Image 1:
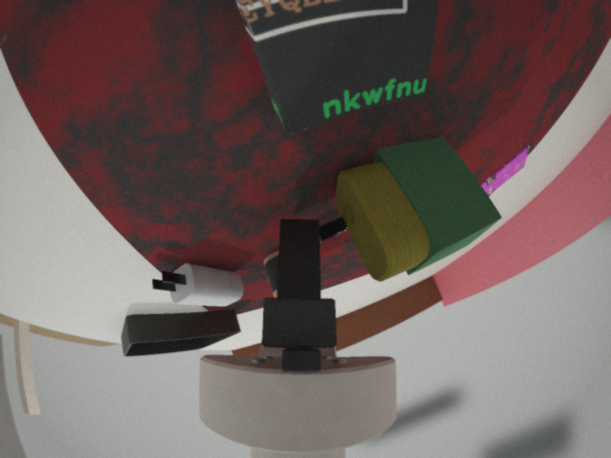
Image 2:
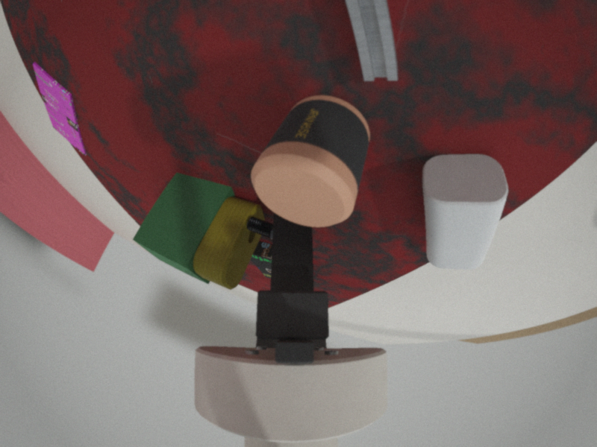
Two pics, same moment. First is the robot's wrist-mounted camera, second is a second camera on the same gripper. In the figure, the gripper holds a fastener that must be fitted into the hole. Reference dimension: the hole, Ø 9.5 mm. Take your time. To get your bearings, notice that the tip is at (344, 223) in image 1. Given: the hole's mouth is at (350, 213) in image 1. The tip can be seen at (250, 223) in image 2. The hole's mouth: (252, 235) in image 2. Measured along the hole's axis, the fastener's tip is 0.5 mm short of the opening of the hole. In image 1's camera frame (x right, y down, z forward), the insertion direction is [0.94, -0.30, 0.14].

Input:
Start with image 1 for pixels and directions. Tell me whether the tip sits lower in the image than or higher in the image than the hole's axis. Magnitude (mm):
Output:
3.6 mm lower

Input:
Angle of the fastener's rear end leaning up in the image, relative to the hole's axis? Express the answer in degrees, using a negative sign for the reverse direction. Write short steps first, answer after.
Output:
Tip at (344, 223)
10 mm back along its center line: (326, 231)
If it were straight, that would be at (325, 229)
The difference has a component of 2.1 px down in the image
At about 2.01 px/mm, that's 2.1 / 2.01 = 1.0 mm
Its rear end leans asin(1.0 / 10) = 6° that way, so its tip points up in the image
Answer: -6

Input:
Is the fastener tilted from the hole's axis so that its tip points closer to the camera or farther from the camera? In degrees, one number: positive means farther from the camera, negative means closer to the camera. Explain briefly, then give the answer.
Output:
If it were straight, the fastener would be seen about 73° from end-on
It's seen about 75° from end-on
Its rear end leans 75 - 73 = 2° farther from the camera, so its tip points closer to the camera
Answer: -2

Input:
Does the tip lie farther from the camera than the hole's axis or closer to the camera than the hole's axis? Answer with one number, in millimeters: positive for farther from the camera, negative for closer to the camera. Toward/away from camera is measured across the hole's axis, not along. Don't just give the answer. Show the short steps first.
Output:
Image 1: tip at (344, 223), hole at (350, 213)
Image 2: tip at (250, 223), hole at (252, 235)
Let g be the gap along the axis, d the offset away from image 1's camera, and s the offset downward in image 1
s ≈ 3.6 mm
In image 1 it looks 4.5 mm out along the axis: 0.94 g + 0.33 d - 0.01 s = 4.5
In image 2 it looks -6.1 mm across the axis (down is positive): -0.72 d + 0.69 s = -6.1
Solving: g = 0.6 mm, d = 11.9 mm
Answer: 11.9
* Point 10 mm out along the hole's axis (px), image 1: (330, 219)
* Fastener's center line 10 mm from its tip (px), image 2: (266, 229)
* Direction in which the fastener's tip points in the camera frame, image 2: [-0.91, -0.31, 0.27]
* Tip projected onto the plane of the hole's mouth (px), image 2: (249, 222)
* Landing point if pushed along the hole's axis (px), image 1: (345, 223)
